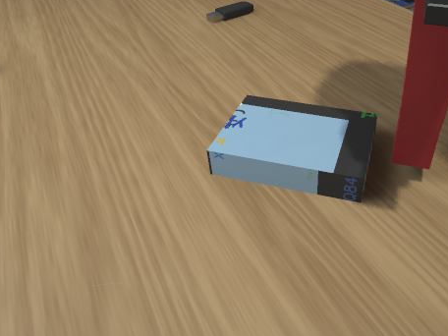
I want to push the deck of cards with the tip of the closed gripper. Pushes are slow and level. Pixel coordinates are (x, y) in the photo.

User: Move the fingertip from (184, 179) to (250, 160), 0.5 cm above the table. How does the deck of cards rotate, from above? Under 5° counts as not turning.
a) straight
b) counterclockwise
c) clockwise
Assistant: c
